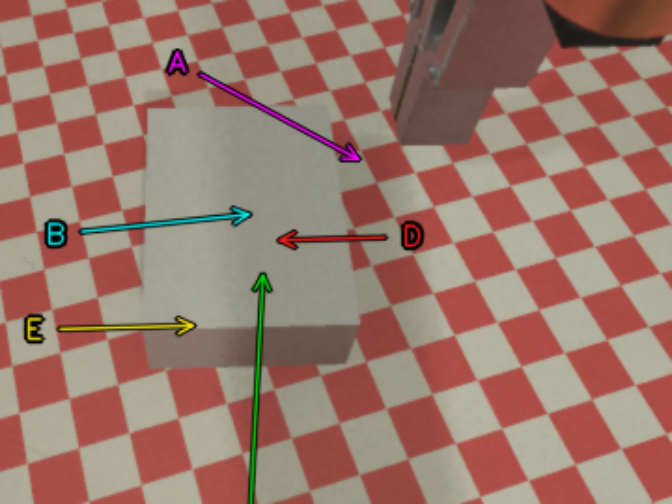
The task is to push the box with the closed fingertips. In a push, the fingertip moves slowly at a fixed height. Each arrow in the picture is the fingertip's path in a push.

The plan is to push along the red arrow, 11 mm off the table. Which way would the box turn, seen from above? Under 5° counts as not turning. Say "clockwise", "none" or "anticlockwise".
none

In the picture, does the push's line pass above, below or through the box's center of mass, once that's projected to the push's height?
Through it

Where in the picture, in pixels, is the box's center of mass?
[242, 230]

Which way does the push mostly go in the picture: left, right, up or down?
left
